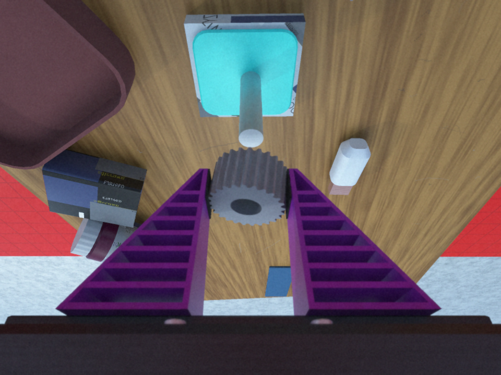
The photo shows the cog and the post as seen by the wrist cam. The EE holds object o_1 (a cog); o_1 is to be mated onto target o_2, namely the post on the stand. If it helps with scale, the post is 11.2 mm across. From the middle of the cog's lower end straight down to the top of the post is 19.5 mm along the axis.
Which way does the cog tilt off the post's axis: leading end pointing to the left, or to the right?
right
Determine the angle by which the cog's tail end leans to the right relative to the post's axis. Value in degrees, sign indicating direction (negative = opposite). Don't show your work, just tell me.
-7
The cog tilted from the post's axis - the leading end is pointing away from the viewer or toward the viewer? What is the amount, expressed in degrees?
toward, 4°
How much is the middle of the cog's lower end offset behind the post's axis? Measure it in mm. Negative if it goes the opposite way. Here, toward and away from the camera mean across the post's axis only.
+0.4
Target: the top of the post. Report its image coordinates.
[251, 138]
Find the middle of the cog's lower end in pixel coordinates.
[251, 171]
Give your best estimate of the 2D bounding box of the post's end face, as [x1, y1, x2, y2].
[238, 129, 263, 147]
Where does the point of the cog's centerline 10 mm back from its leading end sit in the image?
[248, 191]
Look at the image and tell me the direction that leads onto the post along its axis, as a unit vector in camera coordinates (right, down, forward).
[0.00, -0.80, 0.60]
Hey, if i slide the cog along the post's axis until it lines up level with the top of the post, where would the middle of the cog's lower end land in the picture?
[251, 139]
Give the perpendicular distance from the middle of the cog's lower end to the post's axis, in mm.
0.4 mm
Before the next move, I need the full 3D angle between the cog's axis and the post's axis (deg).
8°
